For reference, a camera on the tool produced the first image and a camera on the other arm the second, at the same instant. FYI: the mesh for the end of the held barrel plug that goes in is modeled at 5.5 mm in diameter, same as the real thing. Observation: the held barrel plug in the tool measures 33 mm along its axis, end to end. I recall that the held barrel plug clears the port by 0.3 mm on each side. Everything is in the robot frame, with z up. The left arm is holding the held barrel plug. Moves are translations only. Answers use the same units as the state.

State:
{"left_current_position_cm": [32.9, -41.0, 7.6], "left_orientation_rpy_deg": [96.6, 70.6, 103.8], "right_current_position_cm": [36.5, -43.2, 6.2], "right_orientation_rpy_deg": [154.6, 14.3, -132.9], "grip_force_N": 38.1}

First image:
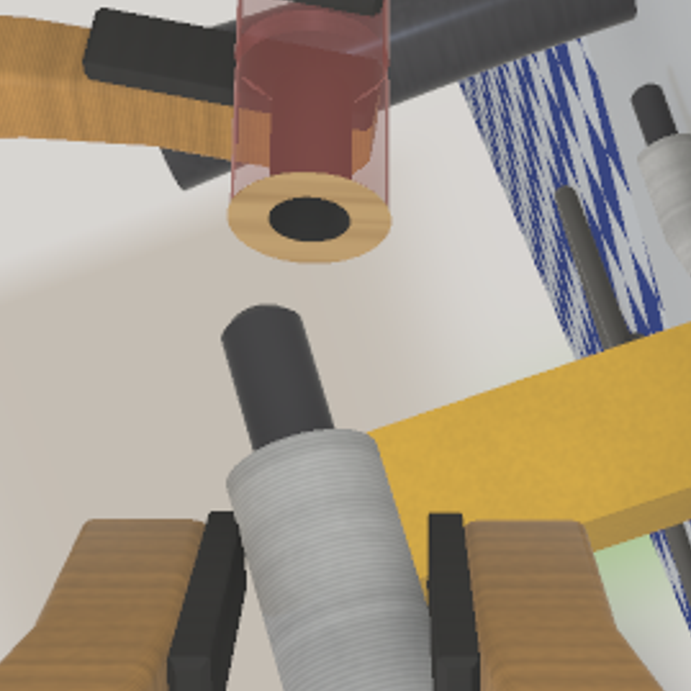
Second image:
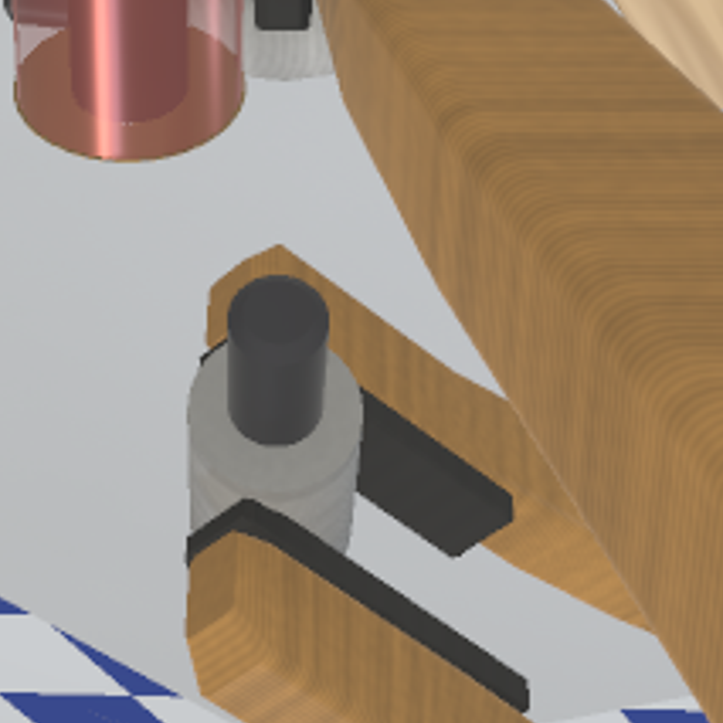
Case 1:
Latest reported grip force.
38.1 N

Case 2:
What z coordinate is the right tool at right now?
6.2

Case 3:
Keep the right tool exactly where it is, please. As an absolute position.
[36.5, -43.2, 6.2]
